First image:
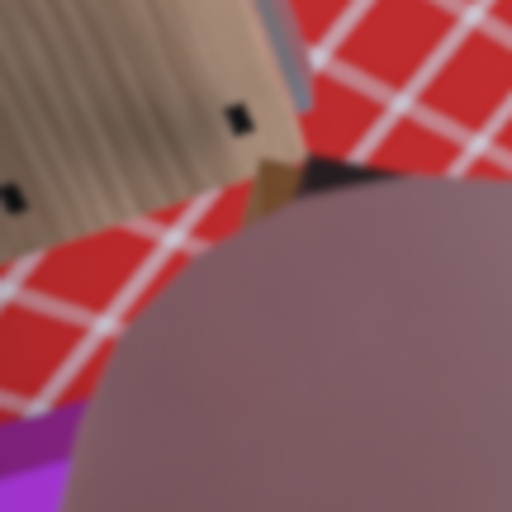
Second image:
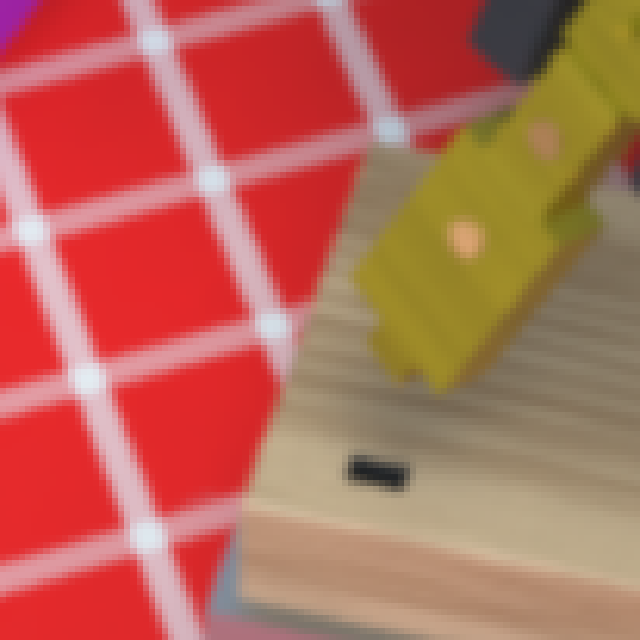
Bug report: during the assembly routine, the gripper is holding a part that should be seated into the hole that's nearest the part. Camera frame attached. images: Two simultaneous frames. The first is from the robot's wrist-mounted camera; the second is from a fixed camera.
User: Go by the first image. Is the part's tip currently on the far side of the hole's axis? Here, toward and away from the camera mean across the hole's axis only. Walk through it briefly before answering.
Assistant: The first image: leading end at (268, 197), hole at (239, 119)
The second image: leading end at (390, 359), hole at (377, 473)
Let g be the gap along the axis, d the offset away from the first image's camera, and s the offset to the right in the first image
s ≈ 1.8 mm
In the first image it looks 10.3 mm out along the axis: 0.64 g + 0.77 d - 0.01 s = 10.3
In the second image it looks 0.5 mm across the axis (right is positive): -0.94 d - 0.35 s = 0.5
Solving: g = 17.6 mm, d = -1.2 mm
=> No
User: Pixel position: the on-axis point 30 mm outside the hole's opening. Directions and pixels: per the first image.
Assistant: (269, 280)
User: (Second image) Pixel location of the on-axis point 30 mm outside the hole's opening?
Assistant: (391, 243)
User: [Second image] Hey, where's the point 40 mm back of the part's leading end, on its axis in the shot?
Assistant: (594, 98)
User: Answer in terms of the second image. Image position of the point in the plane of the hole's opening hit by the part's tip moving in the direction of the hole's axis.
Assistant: (382, 491)
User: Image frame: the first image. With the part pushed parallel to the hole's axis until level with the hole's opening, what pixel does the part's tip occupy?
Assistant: (251, 110)
